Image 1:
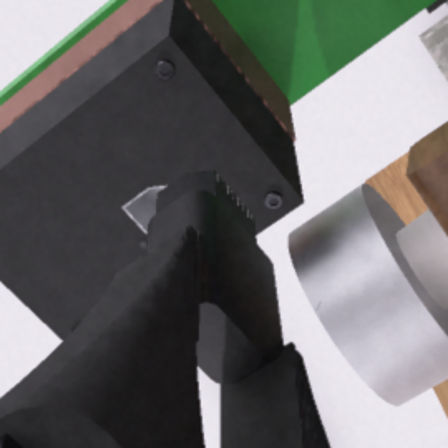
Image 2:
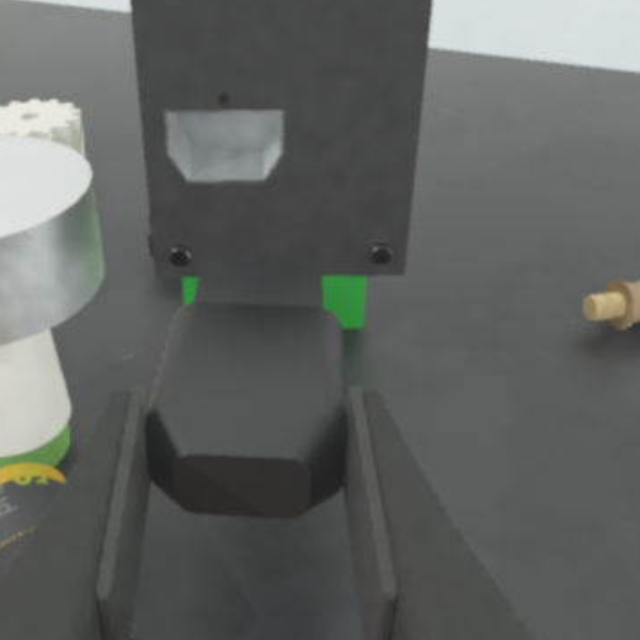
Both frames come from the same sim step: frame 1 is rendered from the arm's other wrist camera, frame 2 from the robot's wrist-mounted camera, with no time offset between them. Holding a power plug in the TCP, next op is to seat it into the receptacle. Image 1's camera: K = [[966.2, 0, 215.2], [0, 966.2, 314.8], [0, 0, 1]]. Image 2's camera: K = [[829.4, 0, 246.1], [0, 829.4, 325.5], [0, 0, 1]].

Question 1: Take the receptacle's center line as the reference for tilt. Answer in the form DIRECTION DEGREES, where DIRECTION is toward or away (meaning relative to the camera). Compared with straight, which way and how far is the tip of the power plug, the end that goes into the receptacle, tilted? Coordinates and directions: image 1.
toward 3
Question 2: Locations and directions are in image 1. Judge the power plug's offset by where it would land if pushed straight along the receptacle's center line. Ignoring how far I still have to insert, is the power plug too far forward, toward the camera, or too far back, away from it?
It's too far forward.
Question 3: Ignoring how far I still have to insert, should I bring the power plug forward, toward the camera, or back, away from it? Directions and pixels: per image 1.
I should bring it back.
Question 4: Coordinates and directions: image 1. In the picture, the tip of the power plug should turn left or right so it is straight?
right
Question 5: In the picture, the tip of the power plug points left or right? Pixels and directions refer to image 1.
left
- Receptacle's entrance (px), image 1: (173, 223)
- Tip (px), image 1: (210, 209)
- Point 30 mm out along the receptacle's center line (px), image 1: (167, 285)
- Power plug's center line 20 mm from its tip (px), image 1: (212, 259)
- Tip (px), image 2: (262, 294)
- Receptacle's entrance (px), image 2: (224, 147)
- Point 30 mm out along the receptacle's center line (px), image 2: (218, 219)
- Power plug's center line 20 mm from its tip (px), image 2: (255, 359)
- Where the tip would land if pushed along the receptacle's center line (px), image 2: (261, 228)
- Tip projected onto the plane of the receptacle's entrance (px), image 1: (211, 162)
